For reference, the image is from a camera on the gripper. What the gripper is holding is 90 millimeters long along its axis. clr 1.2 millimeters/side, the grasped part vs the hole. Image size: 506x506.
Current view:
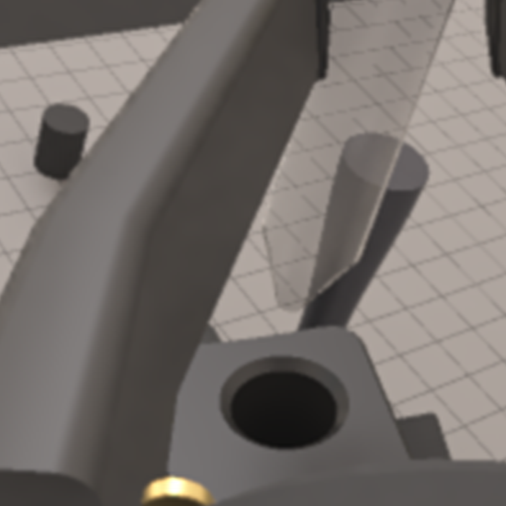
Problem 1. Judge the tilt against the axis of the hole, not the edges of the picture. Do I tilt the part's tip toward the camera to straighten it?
No.

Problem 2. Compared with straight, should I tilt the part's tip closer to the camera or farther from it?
Farther from the camera.

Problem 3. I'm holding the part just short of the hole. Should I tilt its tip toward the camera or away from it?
Away from the camera.

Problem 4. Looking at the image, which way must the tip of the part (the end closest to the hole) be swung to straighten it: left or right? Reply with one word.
right

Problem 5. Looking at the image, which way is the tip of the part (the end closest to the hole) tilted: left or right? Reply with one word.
left

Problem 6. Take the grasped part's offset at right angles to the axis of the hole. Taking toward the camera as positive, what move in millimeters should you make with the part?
2.5 mm

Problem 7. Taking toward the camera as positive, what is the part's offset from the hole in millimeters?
-2.5 mm
